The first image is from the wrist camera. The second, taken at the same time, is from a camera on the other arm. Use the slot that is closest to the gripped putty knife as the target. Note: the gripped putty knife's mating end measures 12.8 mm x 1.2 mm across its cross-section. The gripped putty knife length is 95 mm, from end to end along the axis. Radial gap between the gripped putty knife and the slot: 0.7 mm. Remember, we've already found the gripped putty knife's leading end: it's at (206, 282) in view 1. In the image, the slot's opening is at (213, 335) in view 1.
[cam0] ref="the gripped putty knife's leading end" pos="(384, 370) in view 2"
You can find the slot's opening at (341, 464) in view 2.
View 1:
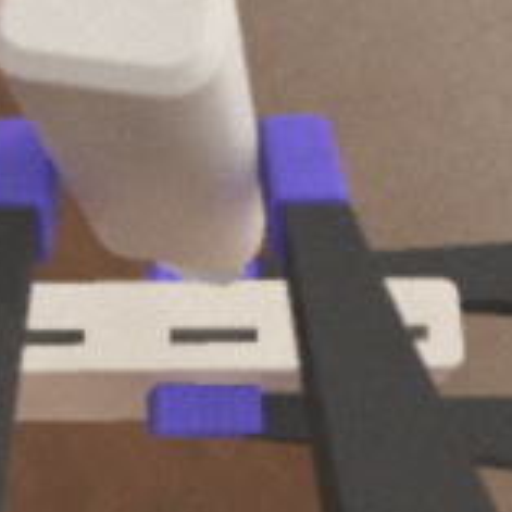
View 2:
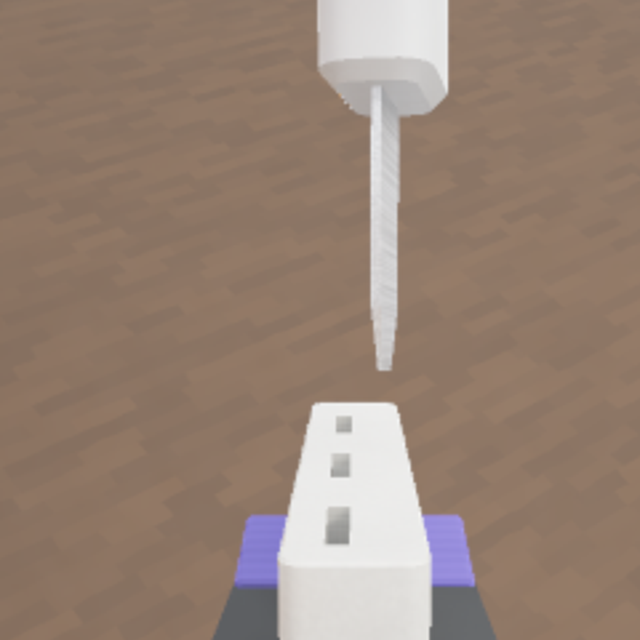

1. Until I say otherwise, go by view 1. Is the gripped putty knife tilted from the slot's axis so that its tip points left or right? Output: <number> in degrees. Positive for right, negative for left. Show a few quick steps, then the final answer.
Tip at (206, 282)
50 mm back along its center line: (166, 175)
If it were straight, that would be at (219, 173)
The difference has a component of 52.6 px left
At about 8.31 px/mm, that's 52.6 / 8.31 = 6.3 mm
Its tail end leans asin(6.3 / 50) = 7° that way, so its tip points right
Final answer: 7

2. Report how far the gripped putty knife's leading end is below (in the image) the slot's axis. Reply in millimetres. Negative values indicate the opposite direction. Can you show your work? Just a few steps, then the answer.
Tip at (206, 282), slot at (213, 335)
Gap along the axis ≈ 12.1 mm
Pushed straight in, it lands at (204, 301)
Its miss has a component of 33.9 px up in the image
Scale that way ≈ 6.07 px/mm
Offset = 33.9 / 6.07 = 5.6 mm
Final answer: -5.6

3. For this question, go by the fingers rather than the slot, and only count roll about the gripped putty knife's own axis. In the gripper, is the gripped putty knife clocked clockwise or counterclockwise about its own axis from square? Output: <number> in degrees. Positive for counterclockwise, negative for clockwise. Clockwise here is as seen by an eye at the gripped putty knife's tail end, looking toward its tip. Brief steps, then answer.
Across its tip, its midline runs from (187, 279) to (225, 285)
Square in the fingers, that would run from (187, 283) to (225, 281)
So it's rolled about 12° clockwise
Final answer: -12

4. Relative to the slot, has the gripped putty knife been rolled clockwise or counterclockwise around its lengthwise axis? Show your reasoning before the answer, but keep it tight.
Across its tip, its midline runs from (187, 279) to (225, 285)
Matched to the slot, that would run from (187, 283) to (225, 281)
So it's rolled about 12° clockwise
Final answer: Clockwise

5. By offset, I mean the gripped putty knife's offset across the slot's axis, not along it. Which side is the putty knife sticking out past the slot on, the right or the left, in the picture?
left

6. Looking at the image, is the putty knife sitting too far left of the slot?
Yes

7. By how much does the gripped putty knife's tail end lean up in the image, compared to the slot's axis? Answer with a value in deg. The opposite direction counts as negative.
0
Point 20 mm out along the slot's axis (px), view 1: (218, 305)
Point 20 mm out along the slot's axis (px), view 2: (340, 309)
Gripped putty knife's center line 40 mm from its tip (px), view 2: (385, 47)
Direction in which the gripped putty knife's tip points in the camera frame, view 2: [0.00, 0.99, 0.11]
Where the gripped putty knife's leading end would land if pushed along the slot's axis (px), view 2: (384, 462)
